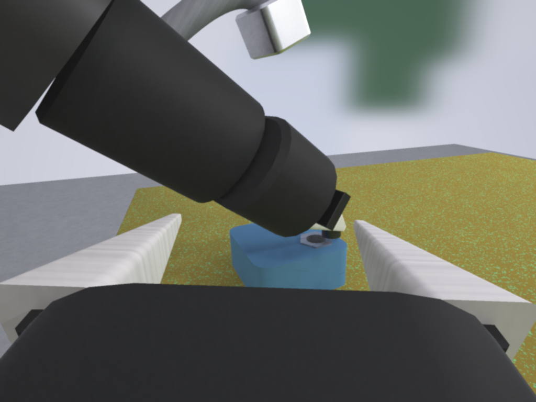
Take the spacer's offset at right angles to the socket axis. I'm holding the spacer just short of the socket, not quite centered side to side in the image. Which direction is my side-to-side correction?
Leftward.
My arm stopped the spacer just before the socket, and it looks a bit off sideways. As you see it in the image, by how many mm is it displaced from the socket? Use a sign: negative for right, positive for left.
-11.3 mm
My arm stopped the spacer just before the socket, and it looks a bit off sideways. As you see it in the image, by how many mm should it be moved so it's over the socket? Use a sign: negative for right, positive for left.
+11.3 mm
